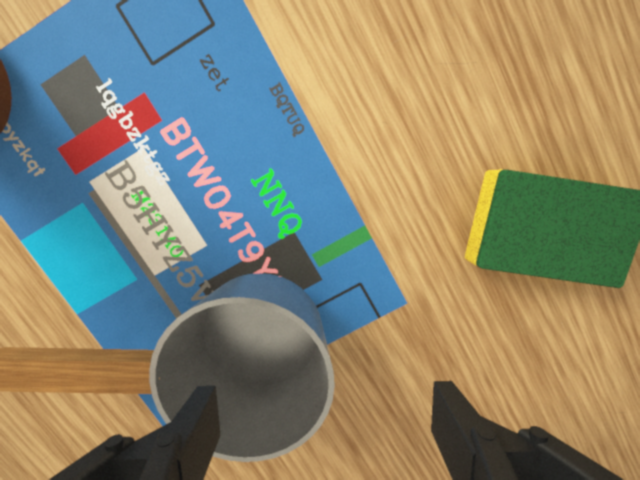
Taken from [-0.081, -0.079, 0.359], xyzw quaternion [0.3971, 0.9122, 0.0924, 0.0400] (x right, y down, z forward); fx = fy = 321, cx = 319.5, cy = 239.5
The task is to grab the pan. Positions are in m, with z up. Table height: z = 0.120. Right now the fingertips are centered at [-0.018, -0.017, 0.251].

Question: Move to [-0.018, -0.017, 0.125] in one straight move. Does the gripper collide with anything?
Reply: Yes.

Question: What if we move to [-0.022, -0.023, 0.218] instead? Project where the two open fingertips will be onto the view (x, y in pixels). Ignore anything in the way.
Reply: [235, 350] and [406, 346]

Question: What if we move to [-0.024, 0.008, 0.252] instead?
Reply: [277, 442] and [489, 438]

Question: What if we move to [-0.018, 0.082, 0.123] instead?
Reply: [360, 369] and [461, 367]
